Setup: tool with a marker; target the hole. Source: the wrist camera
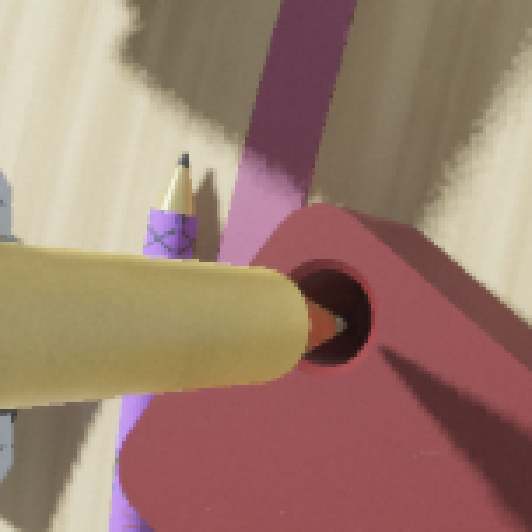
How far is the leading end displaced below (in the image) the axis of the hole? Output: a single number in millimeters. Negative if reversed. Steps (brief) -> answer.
Leading end at (341, 325), hole at (323, 318)
Gap along the axis ≈ 6.2 mm
Pushed straight in, it lands at (354, 325)
Its miss has a component of 7.0 px toward the bottom of the picture
Scale that way ≈ 6.32 px/mm
Offset = 7.0 / 6.32 = 1.1 mm
Final answer: 1.1
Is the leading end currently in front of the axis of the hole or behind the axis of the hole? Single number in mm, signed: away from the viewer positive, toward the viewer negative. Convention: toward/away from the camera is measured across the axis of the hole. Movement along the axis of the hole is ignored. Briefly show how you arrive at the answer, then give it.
Leading end at (341, 325), hole at (323, 318)
Gap along the axis ≈ 6.2 mm
Pushed straight in, it lands at (354, 325)
Its miss has a component of 31.1 px toward the viewer
Scale that way ≈ 5.81 px/mm
Offset = 31.1 / 5.81 = 5.4 mm
Final answer: -5.4
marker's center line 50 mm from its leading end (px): (198, 325)
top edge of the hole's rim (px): (324, 268)
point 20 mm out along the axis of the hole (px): (275, 317)
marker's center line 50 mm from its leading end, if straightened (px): (198, 325)
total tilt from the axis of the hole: 0°
